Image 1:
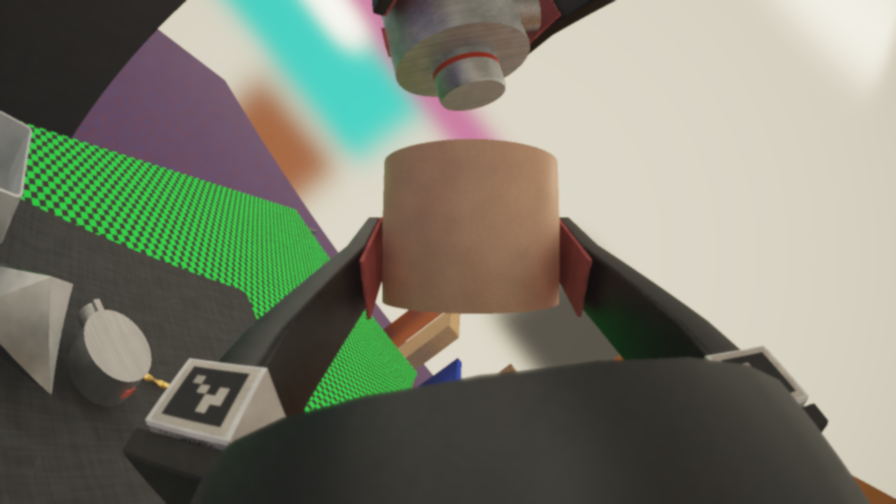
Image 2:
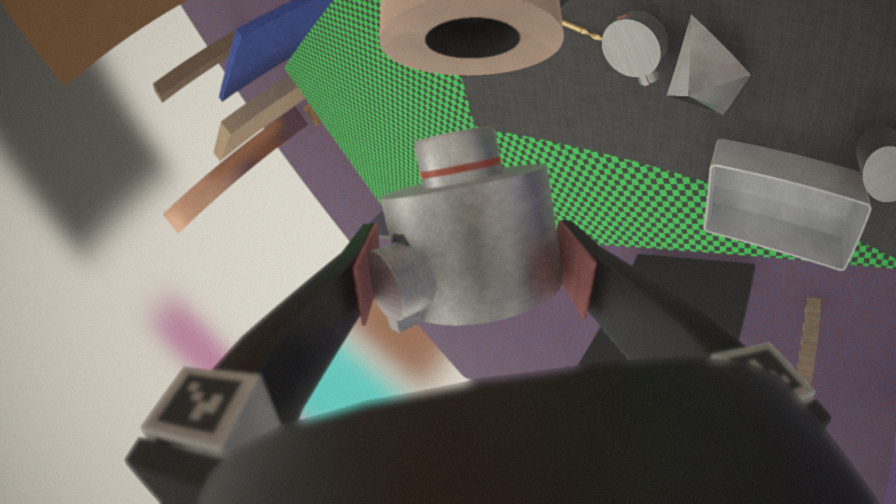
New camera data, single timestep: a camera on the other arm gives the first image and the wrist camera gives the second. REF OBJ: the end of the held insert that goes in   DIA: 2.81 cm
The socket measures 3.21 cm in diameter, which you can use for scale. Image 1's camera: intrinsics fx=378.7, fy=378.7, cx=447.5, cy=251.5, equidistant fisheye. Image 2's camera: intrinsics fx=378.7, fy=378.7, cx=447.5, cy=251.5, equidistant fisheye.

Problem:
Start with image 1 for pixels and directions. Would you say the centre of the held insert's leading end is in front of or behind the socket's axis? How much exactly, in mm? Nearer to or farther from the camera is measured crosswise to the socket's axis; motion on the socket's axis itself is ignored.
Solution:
Behind, 11.1 mm

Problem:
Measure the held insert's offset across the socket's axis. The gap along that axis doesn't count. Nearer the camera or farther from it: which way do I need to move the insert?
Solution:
Nearer the camera.

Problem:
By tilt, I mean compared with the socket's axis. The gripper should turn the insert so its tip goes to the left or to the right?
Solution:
So the tip goes to the left.

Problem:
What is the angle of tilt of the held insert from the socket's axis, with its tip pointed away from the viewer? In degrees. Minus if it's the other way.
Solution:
-1
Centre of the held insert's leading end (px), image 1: [473, 96]
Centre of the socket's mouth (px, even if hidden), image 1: [474, 163]
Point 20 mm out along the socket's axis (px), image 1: [474, 112]
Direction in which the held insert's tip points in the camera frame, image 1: [0.24, 0.97, -0.05]
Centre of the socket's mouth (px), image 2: [472, 40]
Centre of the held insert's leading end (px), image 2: [453, 133]
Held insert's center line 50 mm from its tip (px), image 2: [481, 271]
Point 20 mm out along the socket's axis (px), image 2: [474, 93]
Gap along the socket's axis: 31.5 mm
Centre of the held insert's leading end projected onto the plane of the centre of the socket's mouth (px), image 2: [451, 50]
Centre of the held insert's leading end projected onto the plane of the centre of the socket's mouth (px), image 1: [474, 170]
